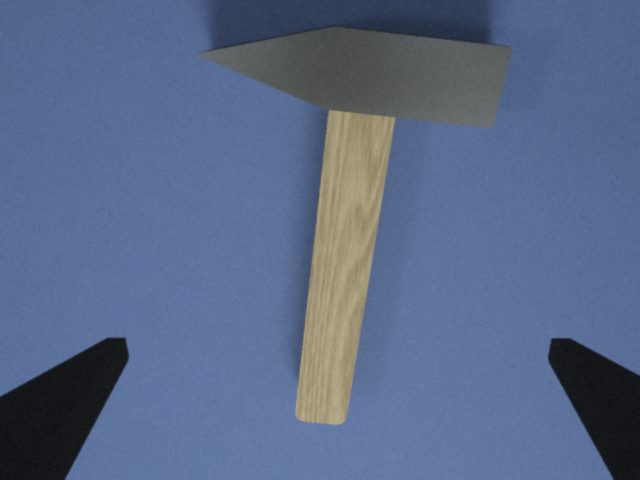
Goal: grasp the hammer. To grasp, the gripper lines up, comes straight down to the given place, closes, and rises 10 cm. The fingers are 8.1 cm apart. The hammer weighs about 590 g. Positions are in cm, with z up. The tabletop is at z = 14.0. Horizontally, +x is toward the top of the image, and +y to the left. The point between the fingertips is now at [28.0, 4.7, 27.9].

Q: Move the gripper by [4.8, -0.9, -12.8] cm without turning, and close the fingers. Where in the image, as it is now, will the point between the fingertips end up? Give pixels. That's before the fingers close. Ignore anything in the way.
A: [361, 40]

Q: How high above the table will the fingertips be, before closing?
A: 1.2 cm

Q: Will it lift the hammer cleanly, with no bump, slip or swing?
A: No
